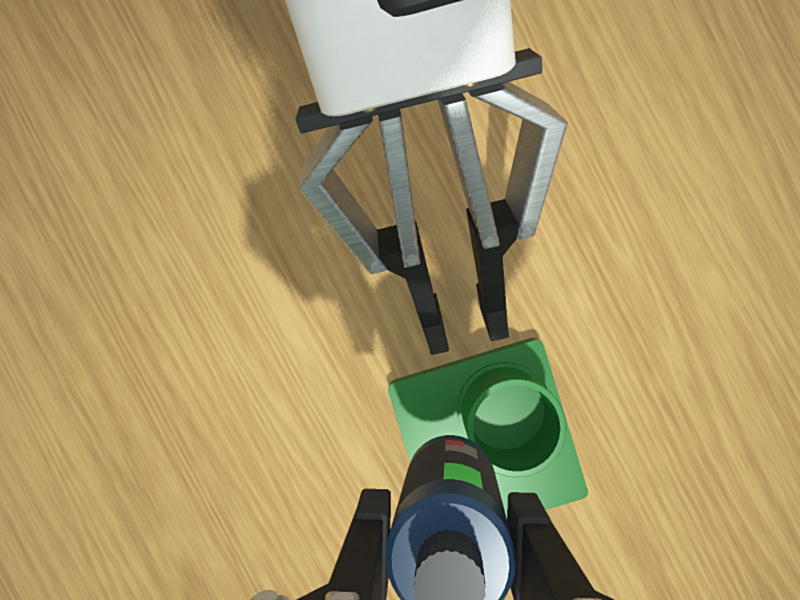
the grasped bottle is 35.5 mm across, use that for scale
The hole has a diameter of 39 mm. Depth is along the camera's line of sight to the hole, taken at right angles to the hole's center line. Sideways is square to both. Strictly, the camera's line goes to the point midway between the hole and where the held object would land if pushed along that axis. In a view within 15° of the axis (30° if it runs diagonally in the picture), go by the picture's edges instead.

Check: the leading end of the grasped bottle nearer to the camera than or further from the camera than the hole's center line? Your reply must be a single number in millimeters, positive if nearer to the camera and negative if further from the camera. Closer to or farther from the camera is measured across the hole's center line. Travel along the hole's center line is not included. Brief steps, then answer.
Leading end at (450, 477), hole at (516, 428)
Gap along the axis ≈ 22.2 mm
Pushed straight in, it lands at (447, 458)
Its miss has a component of 4.0 px further from the camera
Scale that way ≈ 2.22 px/mm
Offset = 4.0 / 2.22 = 1.8 mm
=> -1.8
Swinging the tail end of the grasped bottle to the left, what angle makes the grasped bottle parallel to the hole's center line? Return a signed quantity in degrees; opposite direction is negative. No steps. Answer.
-2
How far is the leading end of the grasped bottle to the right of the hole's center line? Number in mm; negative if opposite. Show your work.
Leading end at (450, 477), hole at (516, 428)
Gap along the axis ≈ 22.2 mm
Pushed straight in, it lands at (447, 458)
Its miss has a component of 74.9 px to the left
Scale that way ≈ 2.23 px/mm
Offset = 74.9 / 2.23 = 33.6 mm
=> -33.6
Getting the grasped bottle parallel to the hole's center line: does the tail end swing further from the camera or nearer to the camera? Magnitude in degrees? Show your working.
Leading end at (450, 477)
50 mm back along its center line: (450, 532)
If it were straight, that would be at (460, 542)
The difference has a component of 12.7 px nearer to the camera
At about 3.26 px/mm, that's 12.7 / 3.26 = 3.9 mm
Its tail end leans asin(3.9 / 50) = 4° that way, so its leading end points further from the camera
=> 4 deg further
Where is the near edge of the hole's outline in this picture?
(501, 388)
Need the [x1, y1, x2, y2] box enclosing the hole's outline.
[473, 385, 560, 471]
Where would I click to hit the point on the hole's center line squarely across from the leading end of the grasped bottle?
(527, 444)
